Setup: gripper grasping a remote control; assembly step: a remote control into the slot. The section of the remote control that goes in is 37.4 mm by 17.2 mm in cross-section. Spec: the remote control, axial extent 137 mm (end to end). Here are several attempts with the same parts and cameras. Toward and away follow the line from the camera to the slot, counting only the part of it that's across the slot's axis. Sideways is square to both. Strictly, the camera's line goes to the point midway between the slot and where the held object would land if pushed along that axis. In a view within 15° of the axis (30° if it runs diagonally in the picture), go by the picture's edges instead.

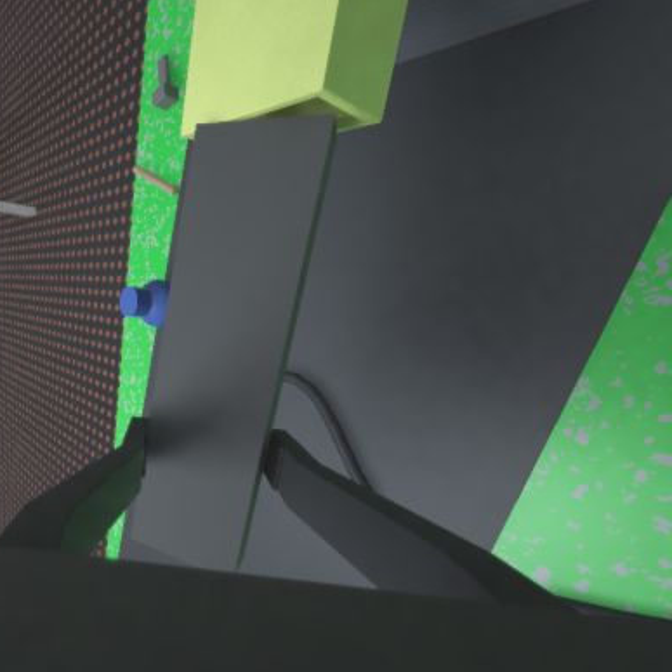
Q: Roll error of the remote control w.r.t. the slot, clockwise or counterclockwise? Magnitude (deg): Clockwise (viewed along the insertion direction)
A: 27° clockwise
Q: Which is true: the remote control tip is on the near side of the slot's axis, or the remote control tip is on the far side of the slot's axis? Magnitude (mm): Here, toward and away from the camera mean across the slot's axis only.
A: 2 mm to the near side
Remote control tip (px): [265, 131]
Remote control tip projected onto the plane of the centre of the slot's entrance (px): [266, 127]

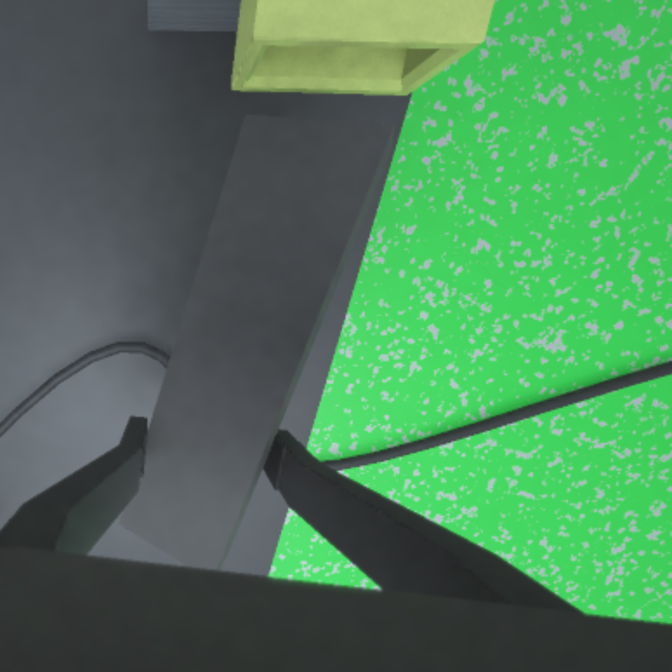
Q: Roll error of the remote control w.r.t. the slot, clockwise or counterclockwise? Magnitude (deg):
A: 27° counterclockwise
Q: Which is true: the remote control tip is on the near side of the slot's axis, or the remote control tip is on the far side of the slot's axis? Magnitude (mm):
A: 8 mm to the far side
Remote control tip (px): [317, 132]
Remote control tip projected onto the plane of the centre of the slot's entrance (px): [325, 85]

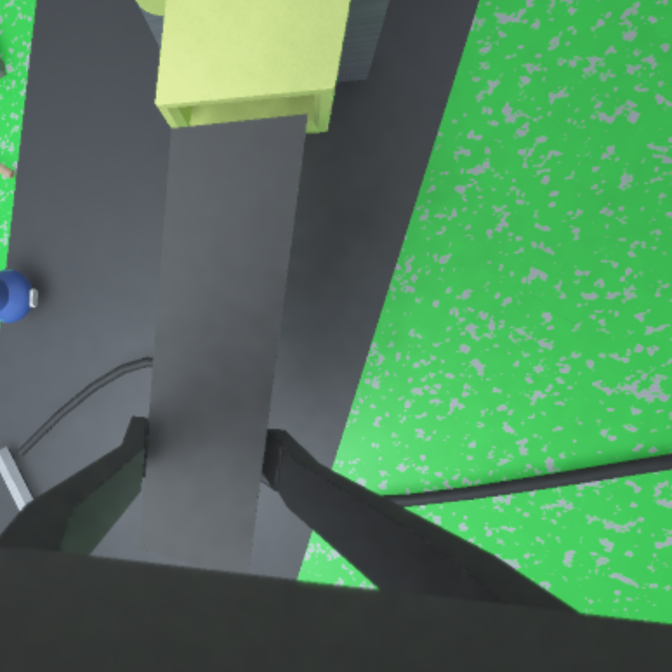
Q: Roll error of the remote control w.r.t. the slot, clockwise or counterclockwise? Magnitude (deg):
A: 2° clockwise
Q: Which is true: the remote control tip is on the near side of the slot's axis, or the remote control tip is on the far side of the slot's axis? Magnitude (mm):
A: 5 mm to the near side
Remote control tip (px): [238, 133]
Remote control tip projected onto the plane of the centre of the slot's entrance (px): [241, 111]

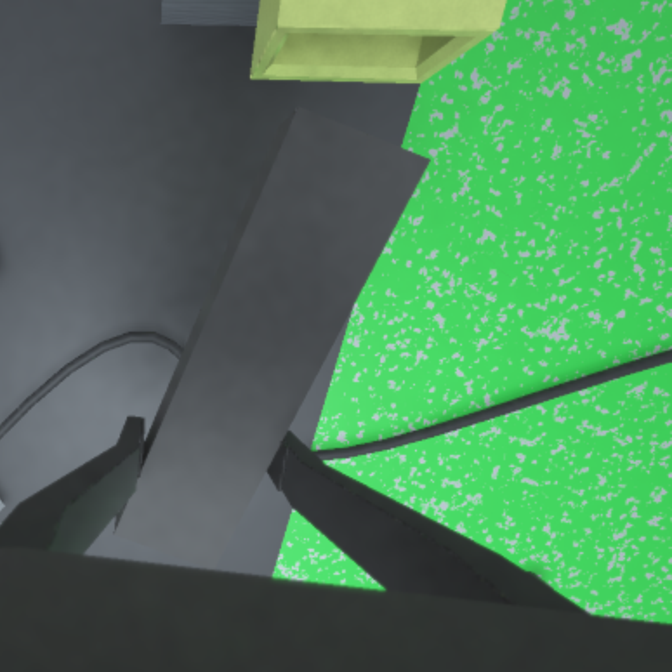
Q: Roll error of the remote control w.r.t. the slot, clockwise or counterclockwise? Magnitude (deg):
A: 2° clockwise
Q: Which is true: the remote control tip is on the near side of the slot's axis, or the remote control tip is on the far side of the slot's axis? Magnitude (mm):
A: 4 mm to the far side
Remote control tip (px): [349, 142]
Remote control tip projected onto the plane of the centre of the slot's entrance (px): [364, 63]

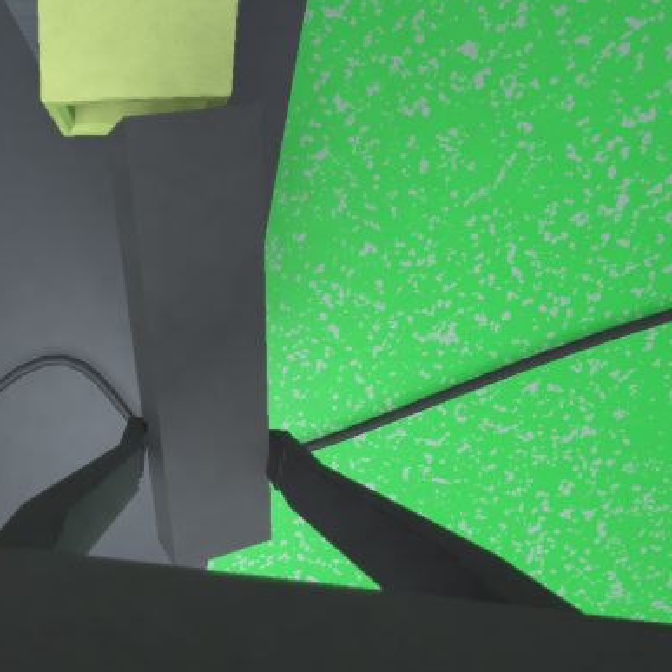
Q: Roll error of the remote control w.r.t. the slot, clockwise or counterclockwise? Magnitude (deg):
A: 20° clockwise
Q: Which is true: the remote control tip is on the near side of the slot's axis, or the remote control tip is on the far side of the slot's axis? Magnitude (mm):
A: 9 mm to the near side
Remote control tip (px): [180, 120]
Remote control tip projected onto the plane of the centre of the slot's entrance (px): [180, 104]

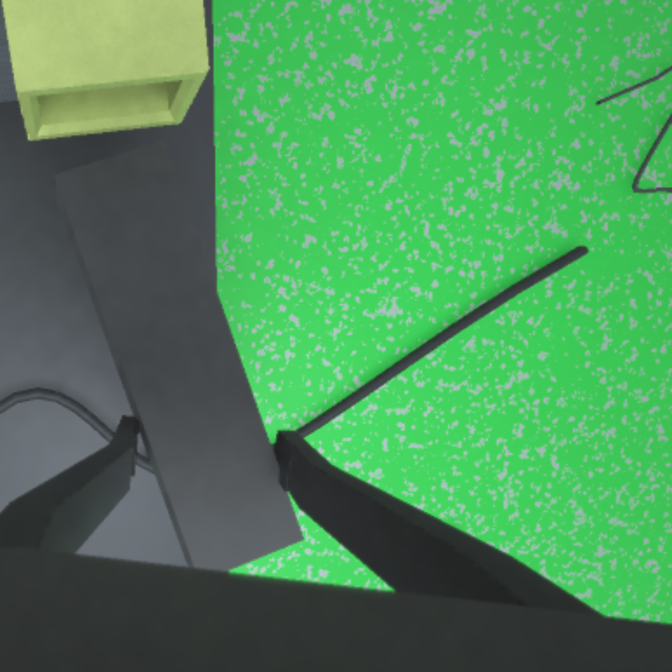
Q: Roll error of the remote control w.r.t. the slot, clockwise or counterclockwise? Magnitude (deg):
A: 2° clockwise
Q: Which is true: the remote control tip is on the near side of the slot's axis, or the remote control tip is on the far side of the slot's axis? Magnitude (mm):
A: 22 mm to the far side
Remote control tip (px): [107, 171]
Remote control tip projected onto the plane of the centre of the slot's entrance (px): [103, 143]
